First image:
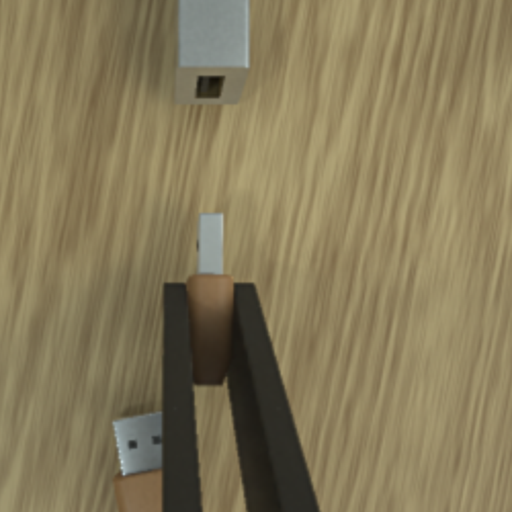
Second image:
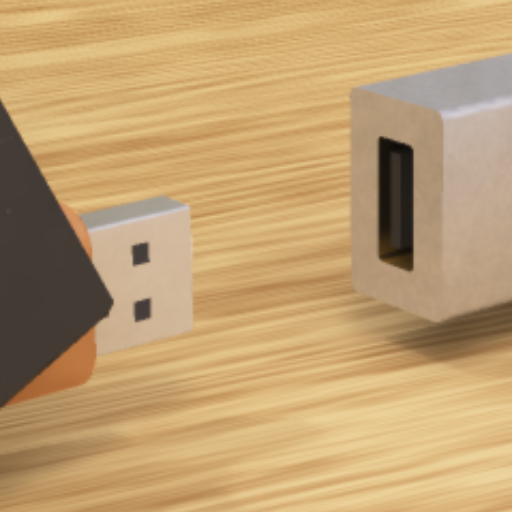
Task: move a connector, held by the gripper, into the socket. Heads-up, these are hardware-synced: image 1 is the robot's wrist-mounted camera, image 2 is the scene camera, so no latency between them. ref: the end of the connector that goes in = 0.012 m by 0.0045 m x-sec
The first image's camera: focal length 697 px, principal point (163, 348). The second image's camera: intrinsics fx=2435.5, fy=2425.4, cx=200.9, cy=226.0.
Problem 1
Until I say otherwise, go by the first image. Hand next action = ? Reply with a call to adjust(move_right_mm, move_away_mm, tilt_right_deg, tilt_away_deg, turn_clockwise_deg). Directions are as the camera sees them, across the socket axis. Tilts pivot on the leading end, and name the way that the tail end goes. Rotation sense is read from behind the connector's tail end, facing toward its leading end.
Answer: adjust(0.0, -0.3, 0, 0, 0)
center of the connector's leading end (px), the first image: (208, 217)
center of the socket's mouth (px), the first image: (209, 87)
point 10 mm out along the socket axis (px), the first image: (209, 137)
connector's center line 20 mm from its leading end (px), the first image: (208, 317)
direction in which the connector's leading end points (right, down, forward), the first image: [0.00, -1.00, -0.02]
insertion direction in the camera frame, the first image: [0.00, -1.00, -0.02]
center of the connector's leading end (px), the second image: (179, 262)
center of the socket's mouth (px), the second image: (395, 204)
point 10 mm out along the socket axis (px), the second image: (314, 224)
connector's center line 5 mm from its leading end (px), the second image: (133, 274)
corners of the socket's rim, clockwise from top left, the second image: (377, 135), (413, 146), (413, 273), (378, 260)
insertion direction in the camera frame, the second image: [0.80, -0.20, 0.56]
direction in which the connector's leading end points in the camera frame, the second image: [0.81, -0.20, 0.56]
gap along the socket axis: 26 mm
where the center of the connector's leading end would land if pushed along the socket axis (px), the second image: (395, 207)
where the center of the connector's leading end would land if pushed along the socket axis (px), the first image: (209, 87)

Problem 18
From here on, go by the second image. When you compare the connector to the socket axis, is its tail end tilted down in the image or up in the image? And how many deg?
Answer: 0 degrees
